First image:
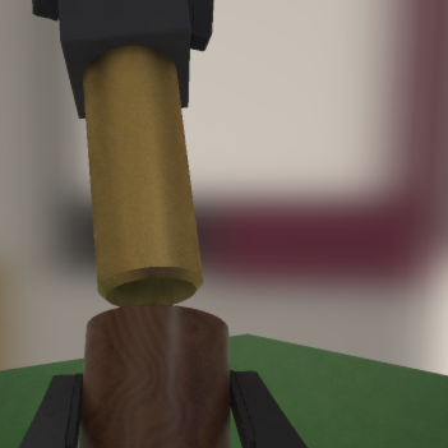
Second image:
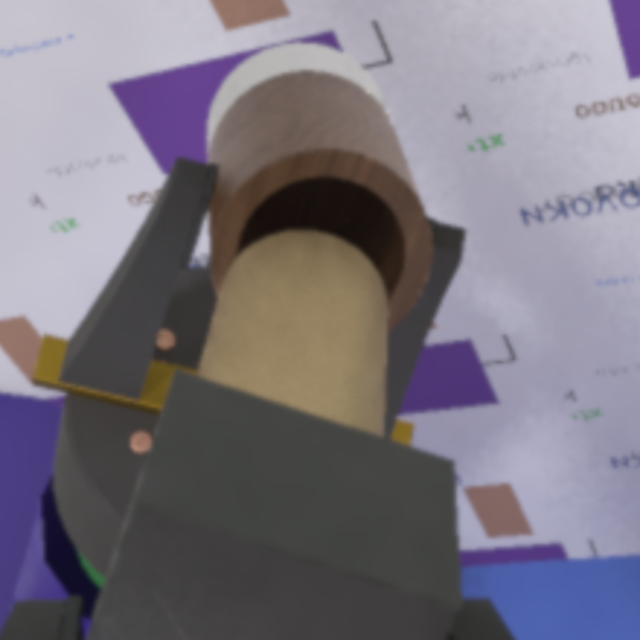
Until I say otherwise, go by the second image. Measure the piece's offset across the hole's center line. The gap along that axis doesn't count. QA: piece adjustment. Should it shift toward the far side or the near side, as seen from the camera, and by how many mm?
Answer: Near side, 4 mm

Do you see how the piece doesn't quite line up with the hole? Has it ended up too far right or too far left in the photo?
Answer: It's ended up too far left.

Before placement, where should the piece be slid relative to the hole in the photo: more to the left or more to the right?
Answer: It should be slid more to the right.

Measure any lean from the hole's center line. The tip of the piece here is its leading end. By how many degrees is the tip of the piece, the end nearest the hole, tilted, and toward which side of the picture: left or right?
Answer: 7° to the right
